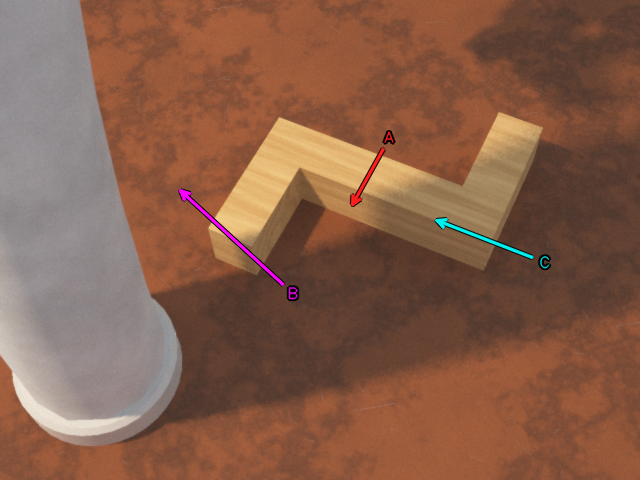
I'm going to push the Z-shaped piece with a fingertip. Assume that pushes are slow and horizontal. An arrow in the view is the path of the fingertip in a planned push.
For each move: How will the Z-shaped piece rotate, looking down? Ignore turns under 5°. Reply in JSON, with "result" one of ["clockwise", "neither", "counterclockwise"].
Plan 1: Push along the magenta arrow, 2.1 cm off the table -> {"result": "clockwise"}
